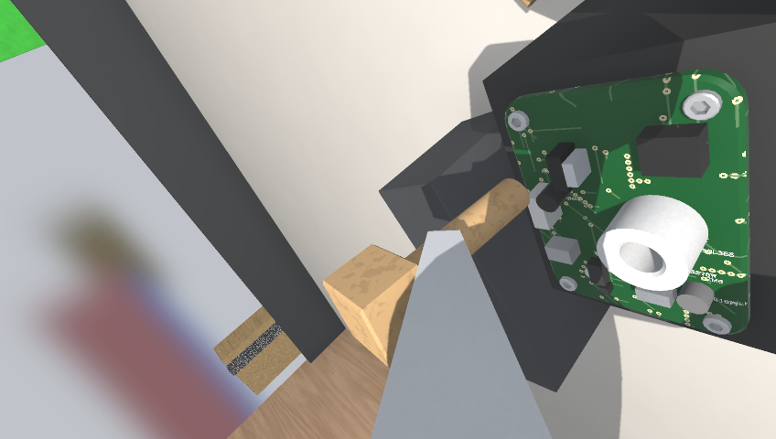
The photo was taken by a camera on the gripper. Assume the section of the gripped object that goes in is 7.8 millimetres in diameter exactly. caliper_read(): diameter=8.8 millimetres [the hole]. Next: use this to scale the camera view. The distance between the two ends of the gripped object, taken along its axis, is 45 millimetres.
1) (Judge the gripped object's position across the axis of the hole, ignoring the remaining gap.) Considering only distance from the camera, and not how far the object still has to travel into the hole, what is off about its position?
It is too close to the camera

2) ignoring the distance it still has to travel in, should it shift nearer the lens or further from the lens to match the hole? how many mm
further from the lens, 9 mm

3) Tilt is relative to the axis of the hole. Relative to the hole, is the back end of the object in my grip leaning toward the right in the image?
No

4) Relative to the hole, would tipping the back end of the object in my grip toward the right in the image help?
Yes

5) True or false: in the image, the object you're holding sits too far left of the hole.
True

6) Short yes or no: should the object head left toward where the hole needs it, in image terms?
No

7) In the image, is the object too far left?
Yes
